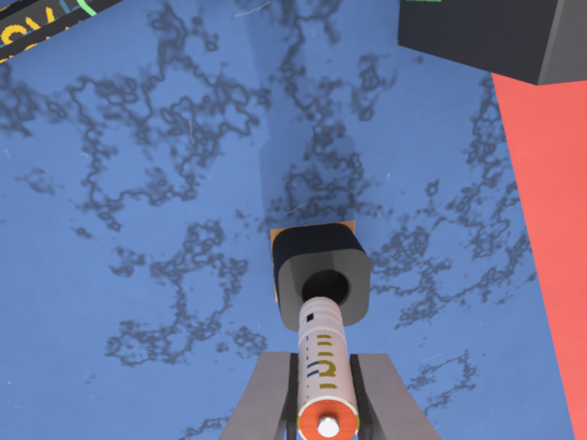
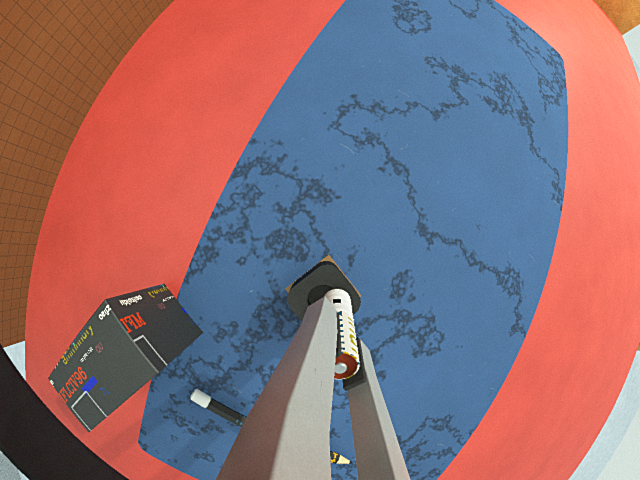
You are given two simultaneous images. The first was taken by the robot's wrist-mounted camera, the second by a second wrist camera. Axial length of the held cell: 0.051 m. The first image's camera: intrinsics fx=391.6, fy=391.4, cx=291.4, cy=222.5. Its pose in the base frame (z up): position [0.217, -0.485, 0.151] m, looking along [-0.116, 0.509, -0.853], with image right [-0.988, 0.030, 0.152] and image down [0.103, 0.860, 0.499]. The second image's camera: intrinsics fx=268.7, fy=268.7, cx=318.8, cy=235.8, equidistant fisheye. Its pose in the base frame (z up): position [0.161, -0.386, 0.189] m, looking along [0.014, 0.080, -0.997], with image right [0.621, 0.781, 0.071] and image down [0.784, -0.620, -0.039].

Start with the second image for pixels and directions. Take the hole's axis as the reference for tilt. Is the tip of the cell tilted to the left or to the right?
The tip is tilted to the right.

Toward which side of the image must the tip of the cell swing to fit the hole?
Left

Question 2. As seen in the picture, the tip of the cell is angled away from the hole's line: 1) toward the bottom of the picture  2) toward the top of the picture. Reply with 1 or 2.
2

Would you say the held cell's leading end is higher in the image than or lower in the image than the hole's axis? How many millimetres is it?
higher, 1.3 mm

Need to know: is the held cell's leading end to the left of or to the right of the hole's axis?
right

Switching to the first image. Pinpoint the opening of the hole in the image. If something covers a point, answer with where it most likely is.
(326, 291)

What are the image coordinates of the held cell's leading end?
(320, 315)

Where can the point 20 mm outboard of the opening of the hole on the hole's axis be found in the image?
(341, 329)

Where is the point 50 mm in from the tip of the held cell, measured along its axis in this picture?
(328, 424)

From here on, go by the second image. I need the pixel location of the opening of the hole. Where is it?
(323, 301)

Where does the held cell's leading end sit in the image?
(336, 300)

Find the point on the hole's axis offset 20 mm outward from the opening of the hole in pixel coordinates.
(324, 311)

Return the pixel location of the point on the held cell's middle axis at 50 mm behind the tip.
(339, 366)

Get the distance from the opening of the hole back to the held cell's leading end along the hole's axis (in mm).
4.7 mm

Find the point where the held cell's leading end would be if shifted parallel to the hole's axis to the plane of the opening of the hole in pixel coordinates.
(336, 298)

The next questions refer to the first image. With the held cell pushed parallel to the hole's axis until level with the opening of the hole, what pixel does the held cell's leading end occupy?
(317, 306)
